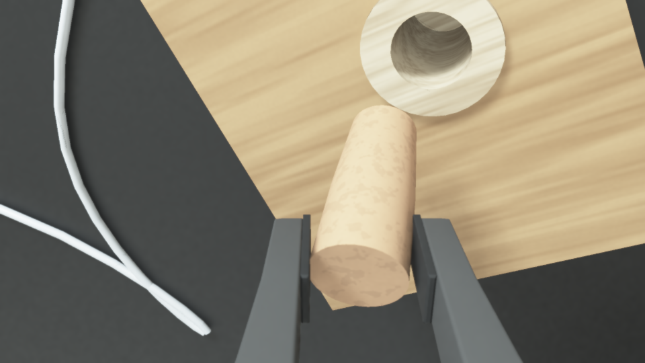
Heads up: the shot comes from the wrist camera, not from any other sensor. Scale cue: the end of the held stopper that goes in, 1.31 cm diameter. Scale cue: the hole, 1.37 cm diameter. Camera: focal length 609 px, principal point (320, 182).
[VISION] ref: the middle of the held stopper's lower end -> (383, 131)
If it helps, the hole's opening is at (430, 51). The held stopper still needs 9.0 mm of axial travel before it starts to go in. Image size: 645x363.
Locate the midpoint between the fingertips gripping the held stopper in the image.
(360, 236)

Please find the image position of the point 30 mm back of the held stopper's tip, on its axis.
(358, 272)

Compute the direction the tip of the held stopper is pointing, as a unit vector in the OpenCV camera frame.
[0.19, -0.70, 0.69]

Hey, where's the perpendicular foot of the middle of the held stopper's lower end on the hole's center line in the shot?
(425, 71)

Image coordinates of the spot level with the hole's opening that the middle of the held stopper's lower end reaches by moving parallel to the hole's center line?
(391, 108)

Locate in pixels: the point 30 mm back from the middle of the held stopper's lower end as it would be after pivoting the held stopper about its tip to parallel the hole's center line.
(349, 237)

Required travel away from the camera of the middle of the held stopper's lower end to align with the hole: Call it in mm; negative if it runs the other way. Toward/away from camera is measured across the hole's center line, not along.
-12.2

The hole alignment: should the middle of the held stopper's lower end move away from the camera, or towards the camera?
towards

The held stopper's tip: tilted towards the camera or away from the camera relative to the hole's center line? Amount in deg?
towards, 12°

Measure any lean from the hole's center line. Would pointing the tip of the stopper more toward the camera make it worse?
Yes

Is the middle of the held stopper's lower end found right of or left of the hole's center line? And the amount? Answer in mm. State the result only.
left, 3.9 mm

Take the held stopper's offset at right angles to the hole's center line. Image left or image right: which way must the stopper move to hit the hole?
Image right

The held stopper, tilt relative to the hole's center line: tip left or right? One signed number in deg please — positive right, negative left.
-5
